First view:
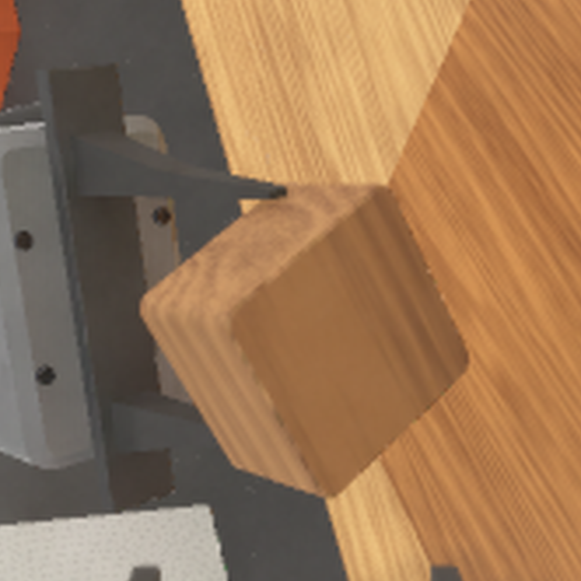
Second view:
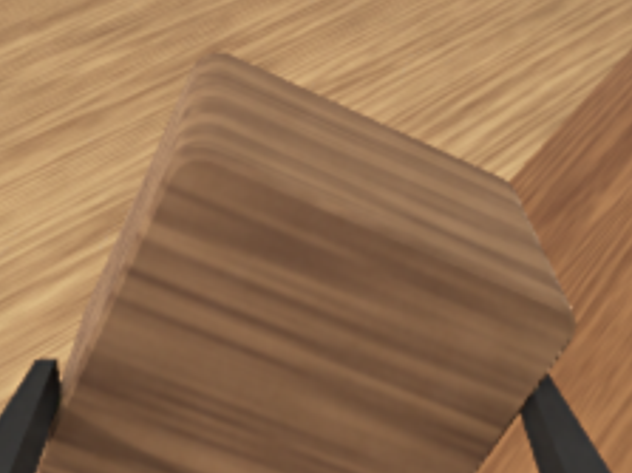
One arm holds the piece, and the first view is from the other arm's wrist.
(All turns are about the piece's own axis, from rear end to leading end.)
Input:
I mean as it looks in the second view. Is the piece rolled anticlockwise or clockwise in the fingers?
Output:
Clockwise

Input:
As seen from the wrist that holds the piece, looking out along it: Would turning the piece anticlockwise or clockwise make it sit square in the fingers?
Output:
Anticlockwise
